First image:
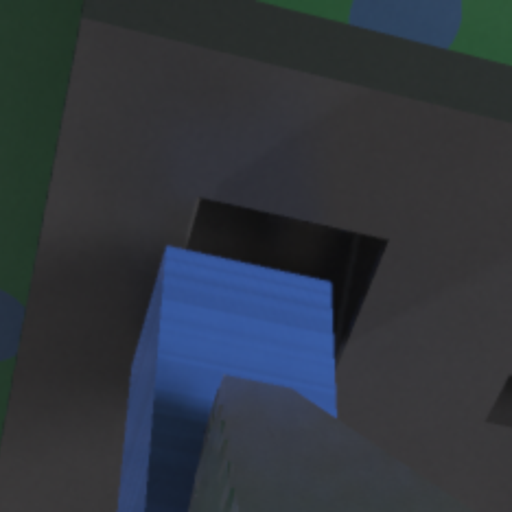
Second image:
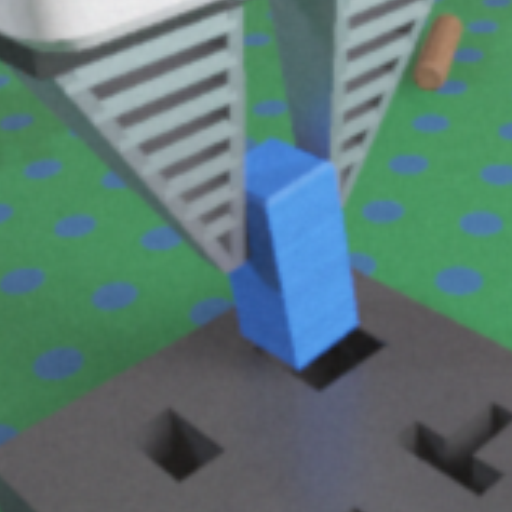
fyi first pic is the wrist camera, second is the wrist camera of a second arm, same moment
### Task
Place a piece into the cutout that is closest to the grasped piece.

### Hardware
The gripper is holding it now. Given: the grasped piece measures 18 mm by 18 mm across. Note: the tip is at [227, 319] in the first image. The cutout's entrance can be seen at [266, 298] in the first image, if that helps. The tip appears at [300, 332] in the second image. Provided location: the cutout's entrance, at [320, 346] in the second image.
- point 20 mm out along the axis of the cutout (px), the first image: [272, 414]
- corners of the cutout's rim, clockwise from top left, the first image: [200, 200], [384, 242], [325, 385], [157, 351]
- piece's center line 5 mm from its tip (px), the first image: [226, 350]
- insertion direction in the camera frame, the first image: [0.00, -0.71, 0.70]
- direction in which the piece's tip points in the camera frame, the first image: [0.03, -0.77, 0.64]
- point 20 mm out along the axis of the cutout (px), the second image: [314, 271]
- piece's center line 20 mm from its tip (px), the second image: [286, 260]
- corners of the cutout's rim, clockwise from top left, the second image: [254, 349], [320, 307], [386, 344], [319, 390]
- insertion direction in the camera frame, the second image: [0.07, 0.86, 0.50]
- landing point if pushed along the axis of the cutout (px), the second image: [301, 343]
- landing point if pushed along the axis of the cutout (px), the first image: [227, 304]

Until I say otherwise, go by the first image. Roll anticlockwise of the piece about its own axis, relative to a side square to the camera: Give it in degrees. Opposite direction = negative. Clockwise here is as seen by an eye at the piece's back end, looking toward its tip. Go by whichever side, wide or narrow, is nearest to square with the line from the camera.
-13.4

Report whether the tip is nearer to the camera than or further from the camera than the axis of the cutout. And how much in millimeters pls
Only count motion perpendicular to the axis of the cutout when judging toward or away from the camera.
further, 1 mm

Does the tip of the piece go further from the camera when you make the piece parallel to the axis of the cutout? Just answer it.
yes

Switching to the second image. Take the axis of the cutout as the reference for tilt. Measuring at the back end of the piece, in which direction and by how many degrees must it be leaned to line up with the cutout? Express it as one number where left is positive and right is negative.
-4.2°

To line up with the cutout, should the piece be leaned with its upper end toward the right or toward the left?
Its upper end should be leaned toward the right.

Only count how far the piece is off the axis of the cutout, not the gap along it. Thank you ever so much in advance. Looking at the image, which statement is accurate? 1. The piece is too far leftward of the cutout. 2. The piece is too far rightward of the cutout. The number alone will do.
1

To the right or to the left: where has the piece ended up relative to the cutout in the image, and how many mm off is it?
To the left, 4 mm
